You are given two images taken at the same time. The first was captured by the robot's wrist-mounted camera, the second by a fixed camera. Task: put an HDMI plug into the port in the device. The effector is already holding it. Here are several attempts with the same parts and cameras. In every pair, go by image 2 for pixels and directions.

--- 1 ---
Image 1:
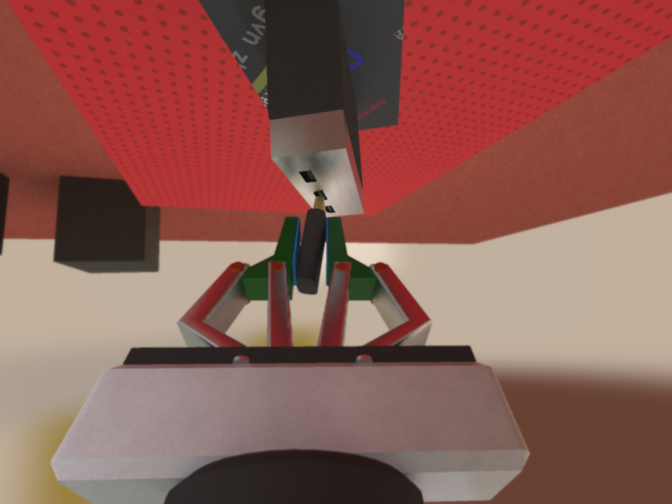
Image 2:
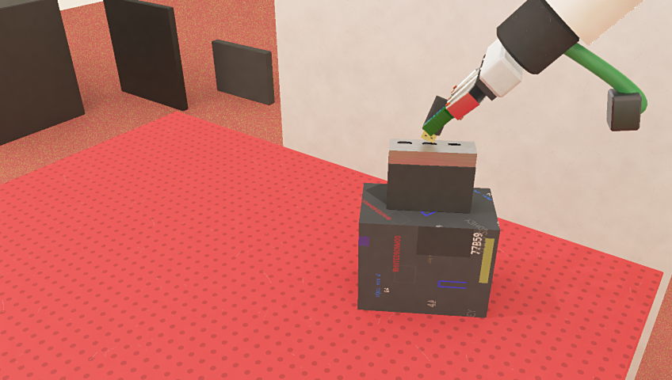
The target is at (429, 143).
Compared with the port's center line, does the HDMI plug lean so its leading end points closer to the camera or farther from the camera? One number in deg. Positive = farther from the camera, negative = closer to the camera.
-9
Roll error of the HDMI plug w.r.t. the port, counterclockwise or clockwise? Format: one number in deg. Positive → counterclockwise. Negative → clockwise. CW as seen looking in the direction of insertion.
-6
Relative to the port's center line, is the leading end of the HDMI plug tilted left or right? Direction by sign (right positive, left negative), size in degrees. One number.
-19
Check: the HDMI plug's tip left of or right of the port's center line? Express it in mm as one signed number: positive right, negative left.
-3
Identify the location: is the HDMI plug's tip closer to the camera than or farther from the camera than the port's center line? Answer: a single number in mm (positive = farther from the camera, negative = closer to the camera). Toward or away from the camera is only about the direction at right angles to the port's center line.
0
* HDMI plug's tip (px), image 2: (427, 139)
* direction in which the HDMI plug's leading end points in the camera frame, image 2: [-0.34, 0.85, 0.39]

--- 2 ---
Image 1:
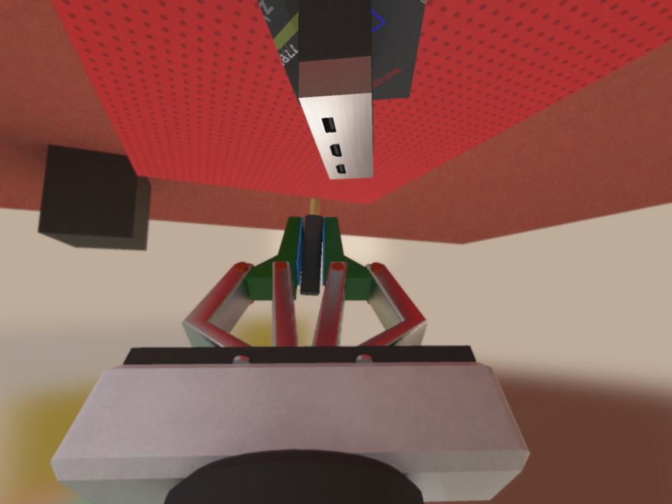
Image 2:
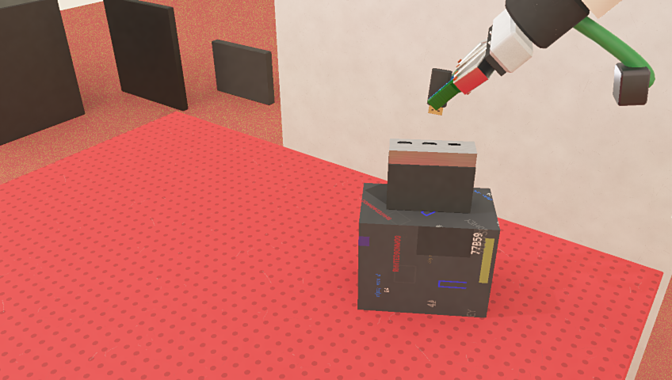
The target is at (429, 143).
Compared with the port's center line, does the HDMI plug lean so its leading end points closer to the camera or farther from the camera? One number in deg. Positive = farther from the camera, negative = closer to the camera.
-3
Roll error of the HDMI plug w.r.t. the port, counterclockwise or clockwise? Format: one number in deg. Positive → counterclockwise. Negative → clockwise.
-13
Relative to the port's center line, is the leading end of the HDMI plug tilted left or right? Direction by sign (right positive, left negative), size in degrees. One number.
-4
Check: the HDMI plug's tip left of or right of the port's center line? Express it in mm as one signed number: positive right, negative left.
+3
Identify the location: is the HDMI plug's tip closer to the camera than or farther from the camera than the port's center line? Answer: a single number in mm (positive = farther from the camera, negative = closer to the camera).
+10
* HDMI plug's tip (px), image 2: (435, 113)
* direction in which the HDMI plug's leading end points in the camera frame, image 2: [-0.07, 0.88, 0.48]

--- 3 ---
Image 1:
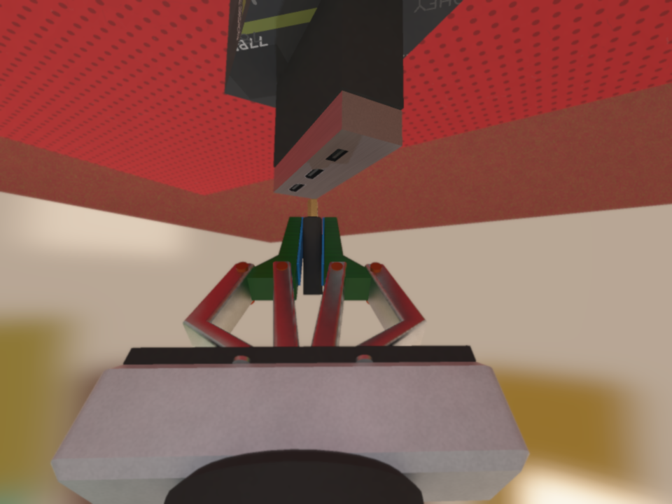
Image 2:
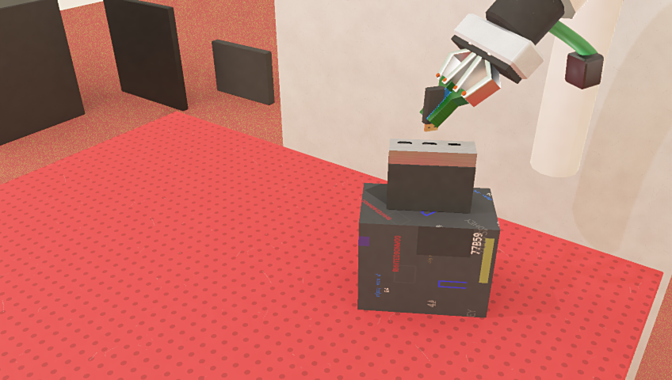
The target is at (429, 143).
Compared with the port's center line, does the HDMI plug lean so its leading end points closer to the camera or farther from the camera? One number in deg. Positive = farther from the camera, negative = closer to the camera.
+1
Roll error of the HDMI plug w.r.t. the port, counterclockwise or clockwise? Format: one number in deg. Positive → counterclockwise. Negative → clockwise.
+25
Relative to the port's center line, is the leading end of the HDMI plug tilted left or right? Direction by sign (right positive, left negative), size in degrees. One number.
-2
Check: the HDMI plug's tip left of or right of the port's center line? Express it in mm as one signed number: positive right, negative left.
0
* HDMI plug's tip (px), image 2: (430, 130)
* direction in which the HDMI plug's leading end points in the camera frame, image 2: [-0.02, 0.85, 0.52]

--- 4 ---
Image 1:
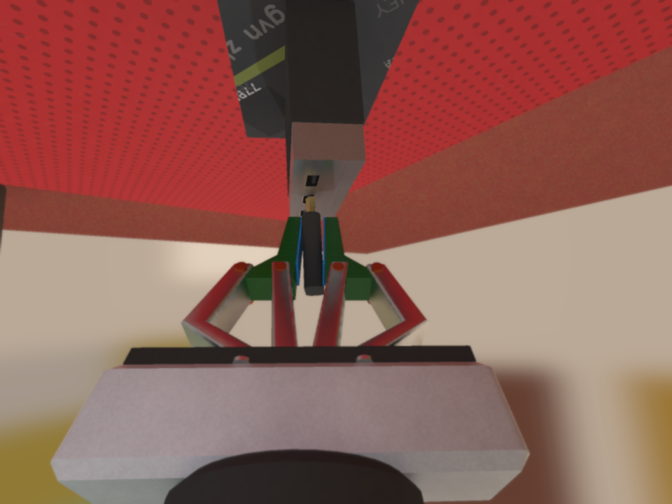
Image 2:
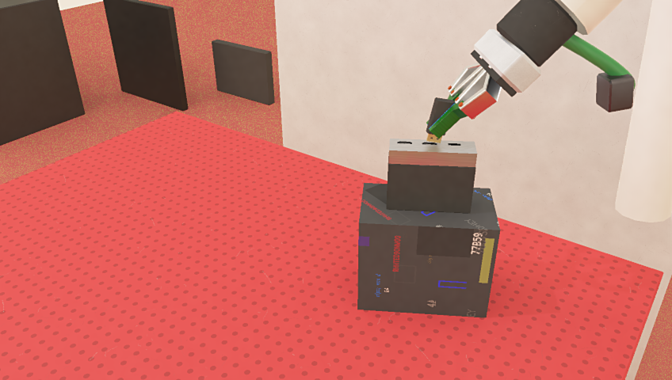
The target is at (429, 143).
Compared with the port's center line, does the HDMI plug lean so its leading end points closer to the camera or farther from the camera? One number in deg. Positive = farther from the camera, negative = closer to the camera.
-2
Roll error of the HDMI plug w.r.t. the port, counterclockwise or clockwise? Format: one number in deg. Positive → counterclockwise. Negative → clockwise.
+7
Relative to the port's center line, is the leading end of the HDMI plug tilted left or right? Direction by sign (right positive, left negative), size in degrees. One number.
-10
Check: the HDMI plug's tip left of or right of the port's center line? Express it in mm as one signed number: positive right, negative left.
+3
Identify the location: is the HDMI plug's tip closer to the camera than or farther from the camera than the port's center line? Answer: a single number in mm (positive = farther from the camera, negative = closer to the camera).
-1
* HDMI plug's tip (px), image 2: (433, 141)
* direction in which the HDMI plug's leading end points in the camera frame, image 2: [-0.17, 0.85, 0.49]
